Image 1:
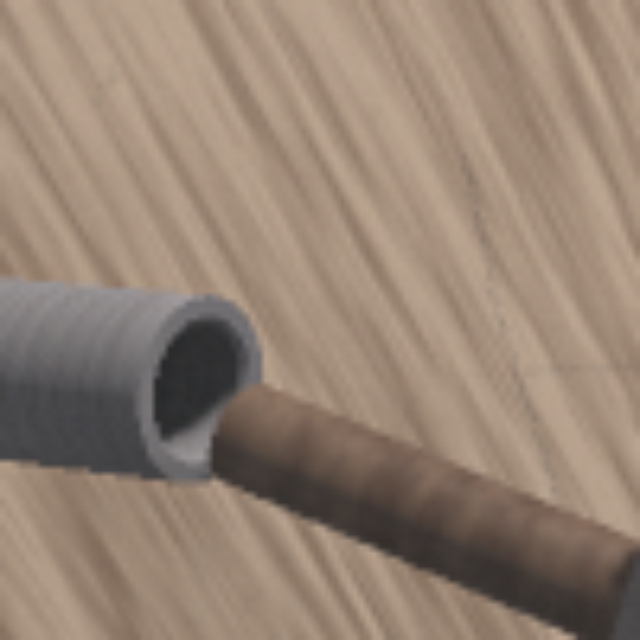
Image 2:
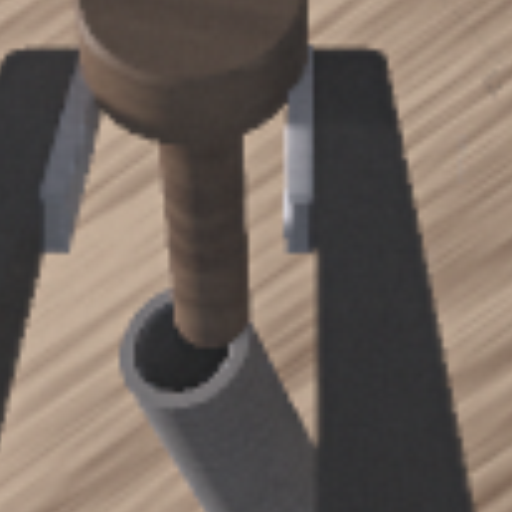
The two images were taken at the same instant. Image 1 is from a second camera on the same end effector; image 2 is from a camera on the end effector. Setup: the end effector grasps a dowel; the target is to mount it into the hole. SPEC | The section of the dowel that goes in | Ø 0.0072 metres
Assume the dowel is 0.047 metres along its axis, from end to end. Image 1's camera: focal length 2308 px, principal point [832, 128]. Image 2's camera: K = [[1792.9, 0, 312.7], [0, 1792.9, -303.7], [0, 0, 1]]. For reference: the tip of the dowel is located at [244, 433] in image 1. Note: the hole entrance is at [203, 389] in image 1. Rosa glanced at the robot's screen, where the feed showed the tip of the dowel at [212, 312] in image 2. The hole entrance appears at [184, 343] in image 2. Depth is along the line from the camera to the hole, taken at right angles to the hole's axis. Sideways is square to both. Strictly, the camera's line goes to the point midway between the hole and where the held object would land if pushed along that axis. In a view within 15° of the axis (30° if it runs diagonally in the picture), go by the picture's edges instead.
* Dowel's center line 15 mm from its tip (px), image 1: [421, 508]
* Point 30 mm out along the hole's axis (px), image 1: [581, 429]
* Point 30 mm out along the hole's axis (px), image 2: [78, 157]
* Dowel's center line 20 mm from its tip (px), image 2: [204, 188]
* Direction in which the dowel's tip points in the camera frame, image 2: [0.00, 0.76, 0.65]
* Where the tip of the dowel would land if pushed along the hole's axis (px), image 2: [218, 323]
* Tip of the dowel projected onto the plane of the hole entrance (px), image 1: [221, 430]

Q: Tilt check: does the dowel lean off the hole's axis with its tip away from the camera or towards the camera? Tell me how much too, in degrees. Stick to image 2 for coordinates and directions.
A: 8° away

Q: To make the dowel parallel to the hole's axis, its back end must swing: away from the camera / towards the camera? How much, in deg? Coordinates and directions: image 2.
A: 8° away

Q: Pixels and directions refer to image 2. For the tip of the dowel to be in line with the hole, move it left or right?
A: Left

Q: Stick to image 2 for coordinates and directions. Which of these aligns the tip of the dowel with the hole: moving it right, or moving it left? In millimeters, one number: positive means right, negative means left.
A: -3.7

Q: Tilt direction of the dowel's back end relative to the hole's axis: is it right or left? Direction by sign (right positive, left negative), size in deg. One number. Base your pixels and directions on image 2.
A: +12

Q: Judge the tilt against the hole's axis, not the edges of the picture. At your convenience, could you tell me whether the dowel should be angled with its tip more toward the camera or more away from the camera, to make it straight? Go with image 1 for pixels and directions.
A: Away

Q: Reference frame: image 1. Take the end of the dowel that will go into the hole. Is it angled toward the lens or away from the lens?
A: Toward the lens
